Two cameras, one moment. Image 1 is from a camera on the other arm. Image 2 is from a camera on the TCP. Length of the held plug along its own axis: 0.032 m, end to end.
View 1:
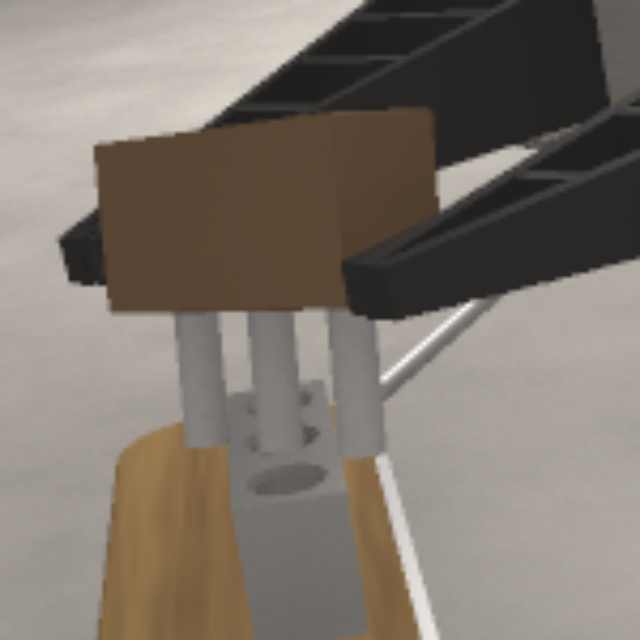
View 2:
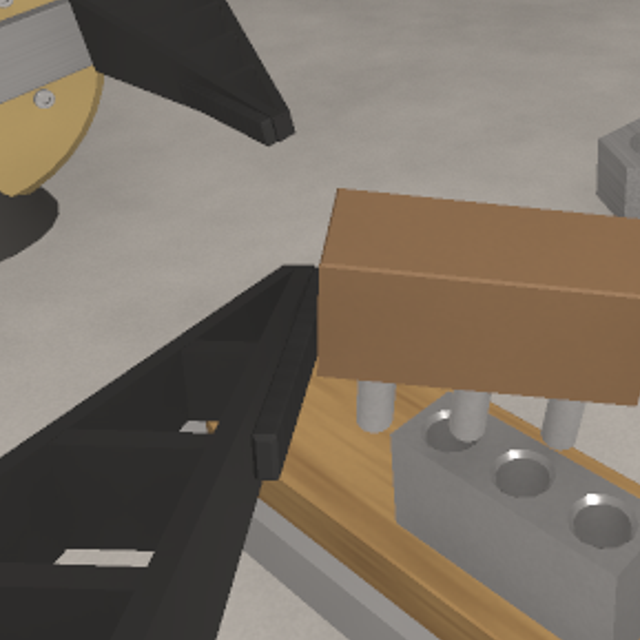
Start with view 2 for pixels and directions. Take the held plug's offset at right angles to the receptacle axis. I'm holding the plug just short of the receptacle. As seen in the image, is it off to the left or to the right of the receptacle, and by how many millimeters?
To the left, 7 mm
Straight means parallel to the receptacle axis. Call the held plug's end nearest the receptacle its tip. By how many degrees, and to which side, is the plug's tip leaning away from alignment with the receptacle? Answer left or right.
7 degrees, left
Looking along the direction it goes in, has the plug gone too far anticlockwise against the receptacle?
Yes
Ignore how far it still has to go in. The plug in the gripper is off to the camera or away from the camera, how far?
Away from the camera, 6 mm.
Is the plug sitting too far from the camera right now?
Yes
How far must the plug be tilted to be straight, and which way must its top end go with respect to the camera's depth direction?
12 degrees, top end away from the camera
